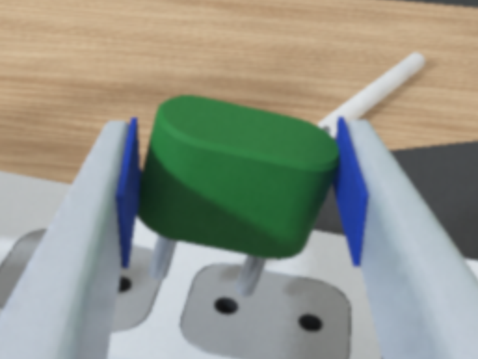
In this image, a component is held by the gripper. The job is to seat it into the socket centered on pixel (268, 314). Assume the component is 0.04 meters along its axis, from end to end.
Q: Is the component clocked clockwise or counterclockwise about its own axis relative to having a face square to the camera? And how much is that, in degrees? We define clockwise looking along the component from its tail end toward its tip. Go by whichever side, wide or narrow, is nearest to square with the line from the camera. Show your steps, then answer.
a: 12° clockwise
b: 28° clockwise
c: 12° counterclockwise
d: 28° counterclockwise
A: Across its tip, its midline runs from [147, 272] to [253, 292]
Square to the camera, that would run from [149, 265] to [252, 300]
So it's rolled about 12° counterclockwise
So: c

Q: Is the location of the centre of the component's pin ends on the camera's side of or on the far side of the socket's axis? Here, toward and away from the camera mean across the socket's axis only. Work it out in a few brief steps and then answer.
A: Tip at [201, 282], socket at [268, 314]
Gap along the axis ≈ 9.1 mm
Pushed straight in, it lands at [197, 313]
Its miss has a component of 10.7 px towards the camera
Scale that way ≈ 3.22 px/mm
Offset = 10.7 / 3.22 = 3.3 mm
So: Camera's side

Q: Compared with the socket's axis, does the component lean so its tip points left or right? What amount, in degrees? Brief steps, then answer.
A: Tip at [201, 282]
30 mm back along its center line: [238, 170]
If it were straight, that would be at [214, 164]
The difference has a component of 24.2 px right
At about 5.2 px/mm, that's 24.2 / 5.2 = 4.7 mm
Its tail end leans asin(4.7 / 30) = 9° that way, so its tip points left
So: Left, 9°

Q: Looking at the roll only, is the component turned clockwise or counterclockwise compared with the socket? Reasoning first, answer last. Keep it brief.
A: Across its tip, its midline runs from [147, 272] to [253, 292]
Matched to the socket, that would run from [149, 265] to [253, 299]
So it's rolled about 11° counterclockwise
So: Counterclockwise
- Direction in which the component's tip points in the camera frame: [-0.25, 0.82, 0.52]
